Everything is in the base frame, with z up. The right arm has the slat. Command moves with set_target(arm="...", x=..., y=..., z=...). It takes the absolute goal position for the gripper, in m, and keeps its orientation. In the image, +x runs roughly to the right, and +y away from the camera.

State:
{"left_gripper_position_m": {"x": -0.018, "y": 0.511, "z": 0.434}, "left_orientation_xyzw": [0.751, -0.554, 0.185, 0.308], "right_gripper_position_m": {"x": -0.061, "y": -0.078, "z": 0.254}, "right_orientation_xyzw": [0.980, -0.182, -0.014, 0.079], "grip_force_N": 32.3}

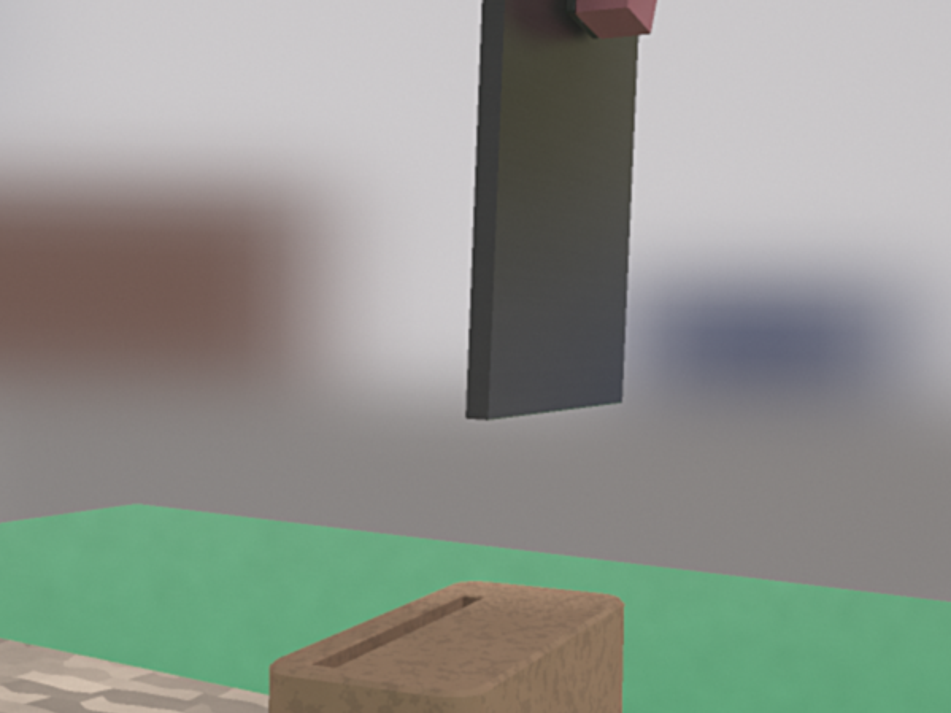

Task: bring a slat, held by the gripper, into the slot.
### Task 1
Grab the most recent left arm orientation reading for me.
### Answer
[0.751, -0.554, 0.185, 0.308]
